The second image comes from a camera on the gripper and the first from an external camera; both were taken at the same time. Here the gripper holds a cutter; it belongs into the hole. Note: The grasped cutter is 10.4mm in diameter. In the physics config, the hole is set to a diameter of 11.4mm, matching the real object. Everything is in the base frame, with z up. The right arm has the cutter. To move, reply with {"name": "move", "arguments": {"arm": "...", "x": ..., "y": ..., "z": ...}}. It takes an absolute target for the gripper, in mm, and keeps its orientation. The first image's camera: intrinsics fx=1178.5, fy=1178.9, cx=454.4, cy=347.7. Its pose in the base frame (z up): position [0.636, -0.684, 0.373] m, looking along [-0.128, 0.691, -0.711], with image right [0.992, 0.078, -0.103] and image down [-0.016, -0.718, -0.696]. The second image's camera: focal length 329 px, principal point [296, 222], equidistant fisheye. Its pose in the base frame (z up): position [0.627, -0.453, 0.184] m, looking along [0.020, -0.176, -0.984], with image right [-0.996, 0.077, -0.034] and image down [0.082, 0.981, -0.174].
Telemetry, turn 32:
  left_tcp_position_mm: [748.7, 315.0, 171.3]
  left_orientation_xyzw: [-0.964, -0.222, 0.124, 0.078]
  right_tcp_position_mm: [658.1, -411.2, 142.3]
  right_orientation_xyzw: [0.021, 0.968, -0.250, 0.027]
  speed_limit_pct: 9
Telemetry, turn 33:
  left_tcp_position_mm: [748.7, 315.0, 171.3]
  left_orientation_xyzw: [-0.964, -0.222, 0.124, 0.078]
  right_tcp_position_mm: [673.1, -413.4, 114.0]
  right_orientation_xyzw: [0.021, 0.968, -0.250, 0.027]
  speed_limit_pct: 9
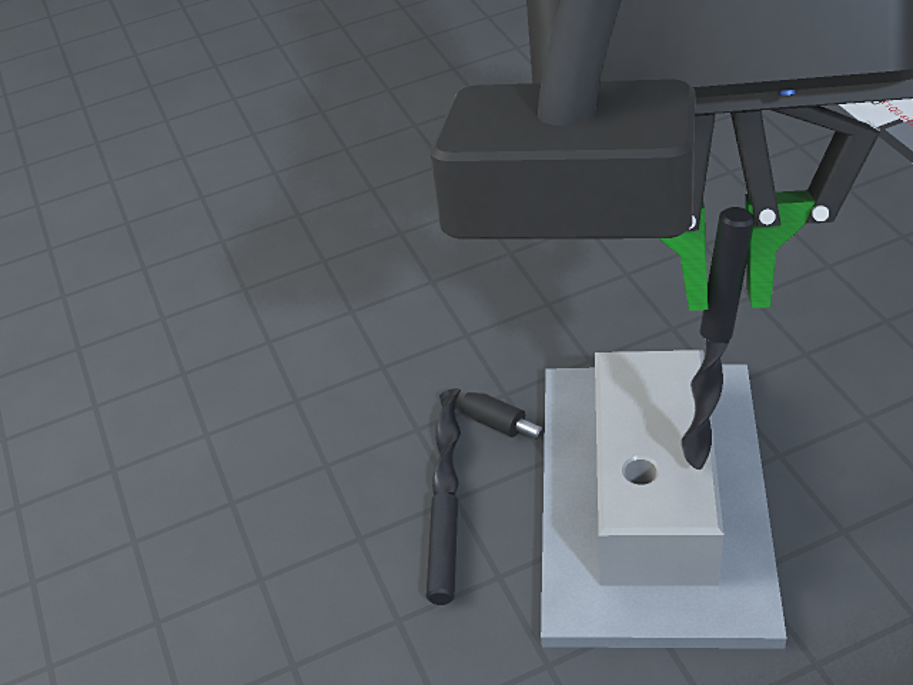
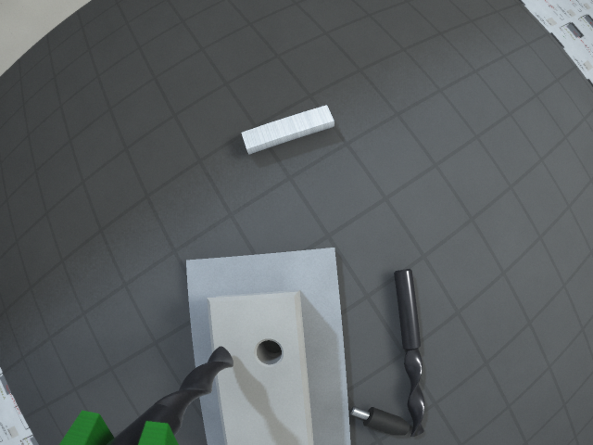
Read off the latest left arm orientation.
[-0.964, -0.222, 0.124, 0.078]

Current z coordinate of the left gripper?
171.3 mm

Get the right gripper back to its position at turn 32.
{"name": "move", "arguments": {"arm": "right", "x": 658.1, "y": -411.2, "z": 142.3}}

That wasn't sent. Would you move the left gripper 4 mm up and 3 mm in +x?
{"name": "move", "arguments": {"arm": "left", "x": 751.7, "y": 315.0, "z": 175.3}}
